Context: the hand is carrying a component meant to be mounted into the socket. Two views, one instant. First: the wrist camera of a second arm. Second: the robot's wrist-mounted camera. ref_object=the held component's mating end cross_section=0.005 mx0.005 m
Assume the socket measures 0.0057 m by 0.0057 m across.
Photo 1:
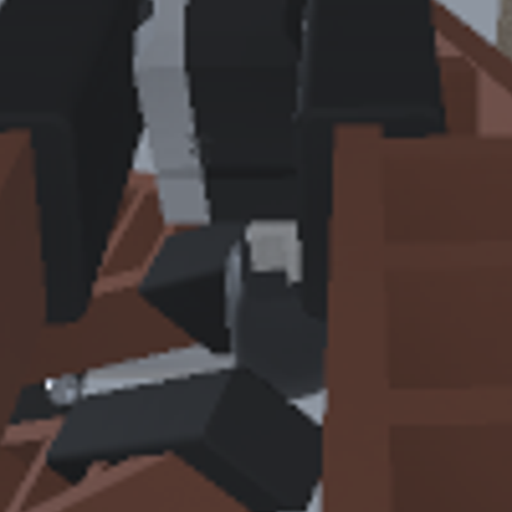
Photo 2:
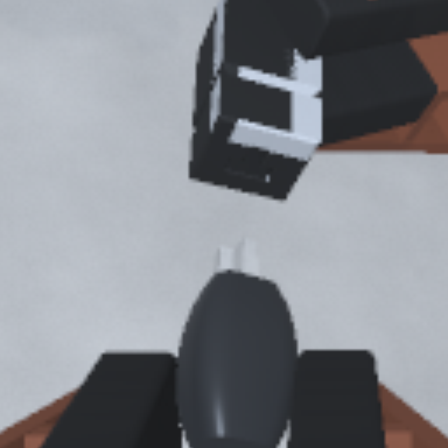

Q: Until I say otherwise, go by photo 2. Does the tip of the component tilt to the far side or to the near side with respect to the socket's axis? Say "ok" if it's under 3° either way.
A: ok
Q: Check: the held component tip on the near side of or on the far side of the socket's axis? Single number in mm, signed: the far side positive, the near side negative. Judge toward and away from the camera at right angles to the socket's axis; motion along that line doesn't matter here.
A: 2
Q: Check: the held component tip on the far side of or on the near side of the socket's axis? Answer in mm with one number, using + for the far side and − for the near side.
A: 2
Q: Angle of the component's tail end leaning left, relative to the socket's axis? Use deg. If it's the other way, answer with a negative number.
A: 0.0
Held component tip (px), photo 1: x=274, y=228
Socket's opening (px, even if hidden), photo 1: x=245, y=160
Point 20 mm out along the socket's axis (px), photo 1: x=259, y=276
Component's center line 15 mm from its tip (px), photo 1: x=283, y=307
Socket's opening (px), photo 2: x=253, y=162
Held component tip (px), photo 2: x=241, y=248
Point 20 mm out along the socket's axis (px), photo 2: x=248, y=297
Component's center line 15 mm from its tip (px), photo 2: x=237, y=355
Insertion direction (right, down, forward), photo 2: [0.00, -0.88, 0.48]
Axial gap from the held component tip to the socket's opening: 12 mm
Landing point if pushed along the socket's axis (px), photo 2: x=245, y=170
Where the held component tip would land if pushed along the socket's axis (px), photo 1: x=266, y=155
